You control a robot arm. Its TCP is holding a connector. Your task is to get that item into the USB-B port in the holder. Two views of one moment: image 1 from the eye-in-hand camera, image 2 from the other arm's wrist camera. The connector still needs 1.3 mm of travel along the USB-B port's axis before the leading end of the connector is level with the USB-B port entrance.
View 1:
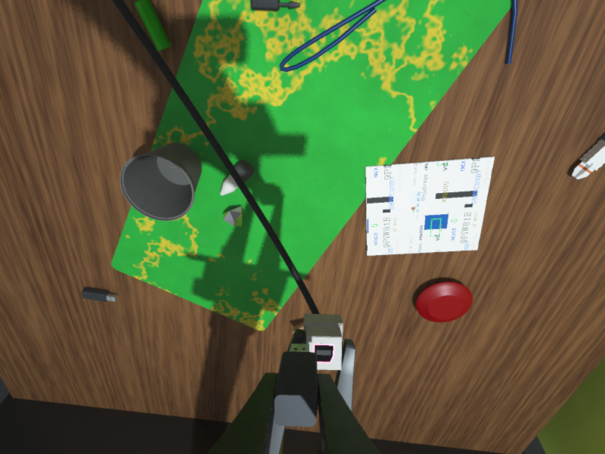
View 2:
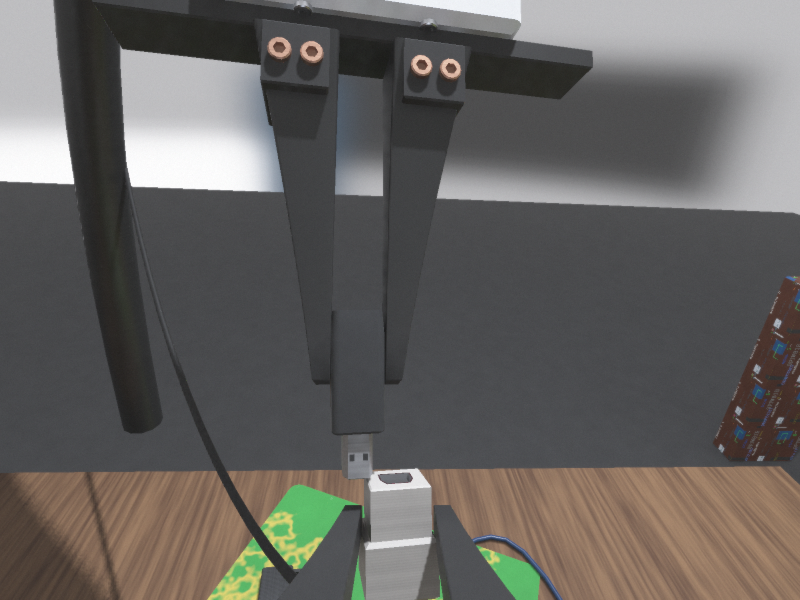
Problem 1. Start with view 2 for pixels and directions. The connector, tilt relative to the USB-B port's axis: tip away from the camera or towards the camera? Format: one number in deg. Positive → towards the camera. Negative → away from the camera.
0

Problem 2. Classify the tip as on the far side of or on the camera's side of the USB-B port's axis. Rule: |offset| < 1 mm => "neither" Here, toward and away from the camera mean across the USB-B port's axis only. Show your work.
View 2: tip at (357, 475), USB-B port at (396, 478)
View 1: tip at (300, 351), USB-B port at (323, 353)
Let g be the gap along the axis, d the offset away from view 2's camera, and s the offset to the right in view 2
s ≈ -10.4 mm
In view 2 it looks 0.9 mm out along the axis: 0.95 g + 0.31 d + 0.01 s = 0.9
In view 1 it looks -1.3 mm out along the axis: 0.4 g - 0.89 d + 0.21 s = -1.3
Solving: g = 1.2 mm, d = -0.5 mm
So: neither

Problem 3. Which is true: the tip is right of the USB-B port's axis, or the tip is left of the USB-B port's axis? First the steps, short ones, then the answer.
Tip at (357, 475), USB-B port at (396, 478)
Gap along the axis ≈ 1.3 mm
Pushed straight in, it lands at (357, 479)
Its miss has a component of 38.6 px left
Scale that way ≈ 3.7 px/mm
Offset = 38.6 / 3.7 = 10.4 mm
So: left
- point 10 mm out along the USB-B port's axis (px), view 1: (324, 363)
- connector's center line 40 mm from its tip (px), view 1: (295, 403)
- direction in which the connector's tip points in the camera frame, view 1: [0.03, -0.07, 1.00]
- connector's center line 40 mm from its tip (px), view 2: (356, 326)
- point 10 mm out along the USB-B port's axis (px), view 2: (395, 440)
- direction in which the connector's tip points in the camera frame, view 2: [0.01, 1.00, -0.05]
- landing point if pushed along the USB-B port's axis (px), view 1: (300, 350)

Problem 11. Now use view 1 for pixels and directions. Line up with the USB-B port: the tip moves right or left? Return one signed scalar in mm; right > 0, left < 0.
10.4

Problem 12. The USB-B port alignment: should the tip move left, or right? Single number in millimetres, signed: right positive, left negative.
10.4
